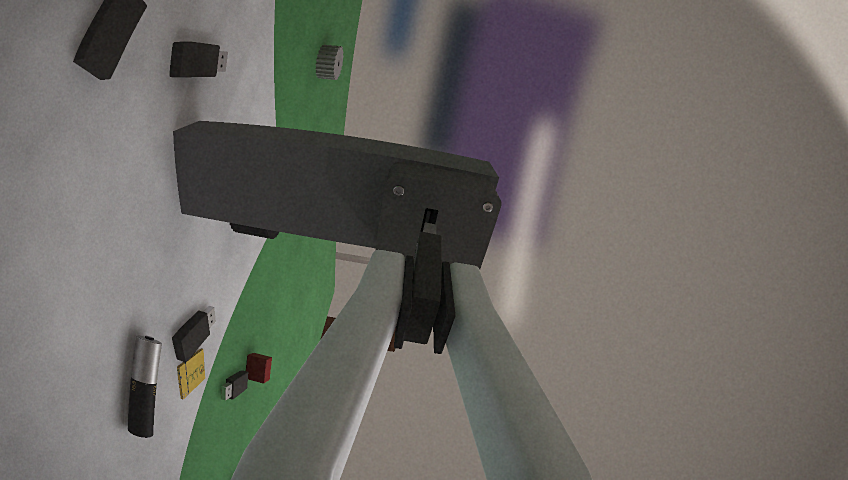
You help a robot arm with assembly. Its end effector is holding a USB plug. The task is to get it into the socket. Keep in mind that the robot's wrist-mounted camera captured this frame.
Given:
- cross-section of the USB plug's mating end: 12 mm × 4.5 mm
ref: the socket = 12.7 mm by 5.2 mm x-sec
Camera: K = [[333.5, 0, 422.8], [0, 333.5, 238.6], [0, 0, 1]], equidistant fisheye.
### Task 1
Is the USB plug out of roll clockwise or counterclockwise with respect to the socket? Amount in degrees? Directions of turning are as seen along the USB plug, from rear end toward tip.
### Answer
0 degrees
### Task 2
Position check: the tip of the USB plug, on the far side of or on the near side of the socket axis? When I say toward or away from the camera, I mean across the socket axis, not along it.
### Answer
far side
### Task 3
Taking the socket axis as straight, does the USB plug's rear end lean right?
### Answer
no
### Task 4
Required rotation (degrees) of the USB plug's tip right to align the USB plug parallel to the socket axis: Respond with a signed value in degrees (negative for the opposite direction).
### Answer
-3
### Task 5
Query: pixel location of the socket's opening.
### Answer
[428, 223]
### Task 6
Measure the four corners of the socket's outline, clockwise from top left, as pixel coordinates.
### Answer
[425, 207], [438, 210], [432, 237], [419, 235]
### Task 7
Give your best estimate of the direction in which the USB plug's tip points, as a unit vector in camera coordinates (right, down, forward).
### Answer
[0.06, -0.51, 0.86]
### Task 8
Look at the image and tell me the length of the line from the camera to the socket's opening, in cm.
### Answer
13.3 cm
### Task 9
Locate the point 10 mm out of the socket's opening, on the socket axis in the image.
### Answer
[429, 235]
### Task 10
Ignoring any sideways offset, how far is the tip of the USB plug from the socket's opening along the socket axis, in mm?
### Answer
10 mm
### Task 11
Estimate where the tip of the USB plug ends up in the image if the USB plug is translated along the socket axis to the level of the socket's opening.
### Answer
[427, 225]
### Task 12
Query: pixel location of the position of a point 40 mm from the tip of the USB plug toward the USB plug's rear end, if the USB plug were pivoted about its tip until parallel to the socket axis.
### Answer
[429, 308]
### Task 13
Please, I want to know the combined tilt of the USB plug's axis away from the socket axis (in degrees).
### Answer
3 degrees
